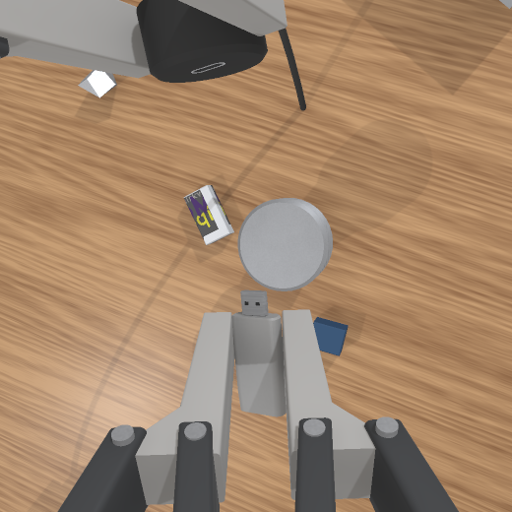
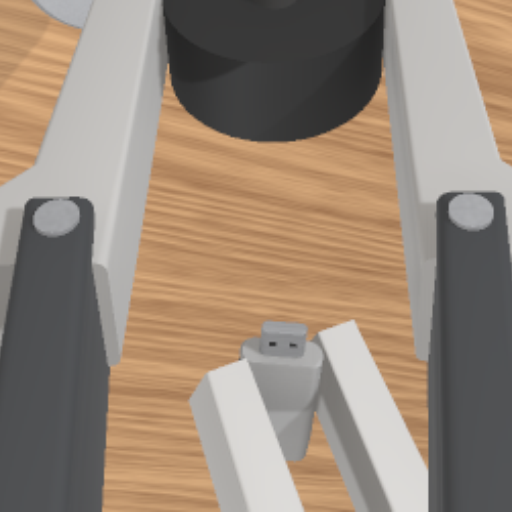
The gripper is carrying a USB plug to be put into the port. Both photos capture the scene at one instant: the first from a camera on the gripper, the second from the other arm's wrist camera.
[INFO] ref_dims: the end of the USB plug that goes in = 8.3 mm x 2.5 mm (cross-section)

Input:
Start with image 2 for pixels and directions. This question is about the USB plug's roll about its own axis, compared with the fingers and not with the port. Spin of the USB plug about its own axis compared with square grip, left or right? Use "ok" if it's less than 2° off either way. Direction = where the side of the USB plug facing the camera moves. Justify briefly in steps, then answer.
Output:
Across its tip, its midline runs from (262, 325) to (307, 328)
Square in the fingers, that would run from (264, 334) to (304, 319)
So it's rolled about 29° left
Answer: left
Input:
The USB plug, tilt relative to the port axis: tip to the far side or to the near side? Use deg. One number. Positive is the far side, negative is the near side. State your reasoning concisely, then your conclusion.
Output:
Tip at (284, 326)
20 mm back along its center line: (276, 395)
If it were straight, that would be at (286, 390)
The difference has a component of 4.9 px to the near side
At about 4.86 px/mm, that's 4.9 / 4.86 = 1.0 mm
Its rear end leans asin(1.0 / 20) = 3° that way, so its tip points to the far side
Answer: 3
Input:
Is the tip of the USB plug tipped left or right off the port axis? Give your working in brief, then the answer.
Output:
Tip at (284, 326)
20 mm back along its center line: (276, 395)
If it were straight, that would be at (286, 390)
The difference has a component of 10.6 px left
At about 5.26 px/mm, that's 10.6 / 5.26 = 2.0 mm
Its rear end leans asin(2.0 / 20) = 6° that way, so its tip points right
Answer: right
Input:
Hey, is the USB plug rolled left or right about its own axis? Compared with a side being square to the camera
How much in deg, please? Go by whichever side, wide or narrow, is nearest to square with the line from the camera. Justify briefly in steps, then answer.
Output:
Across its tip, its midline runs from (262, 325) to (307, 328)
Square to the camera, that would run from (262, 323) to (307, 329)
So it's rolled about 4° right
Answer: 4° right
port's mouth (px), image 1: (208, 67)
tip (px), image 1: (253, 291)
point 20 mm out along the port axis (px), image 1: (223, 146)
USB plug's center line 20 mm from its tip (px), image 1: (259, 358)
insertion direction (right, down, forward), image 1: [-0.19, -0.96, -0.21]
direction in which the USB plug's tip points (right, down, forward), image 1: [-0.08, -0.97, -0.21]
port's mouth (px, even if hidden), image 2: (277, 78)
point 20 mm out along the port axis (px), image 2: (280, 171)
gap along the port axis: 60.5 mm
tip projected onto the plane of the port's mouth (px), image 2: (277, 78)
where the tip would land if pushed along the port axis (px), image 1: (207, 67)
